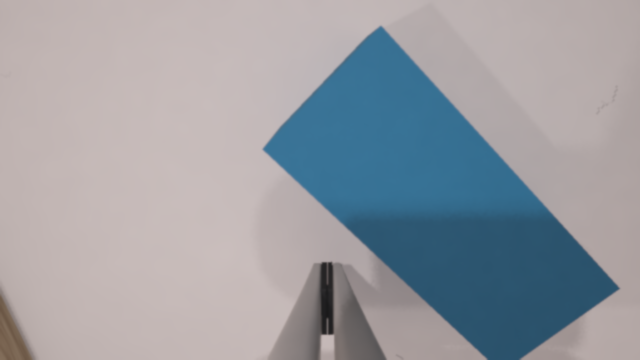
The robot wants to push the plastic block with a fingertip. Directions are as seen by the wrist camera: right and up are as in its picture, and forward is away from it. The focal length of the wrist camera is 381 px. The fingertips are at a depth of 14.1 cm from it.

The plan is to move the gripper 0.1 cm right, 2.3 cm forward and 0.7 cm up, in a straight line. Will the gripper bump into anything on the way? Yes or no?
Yes
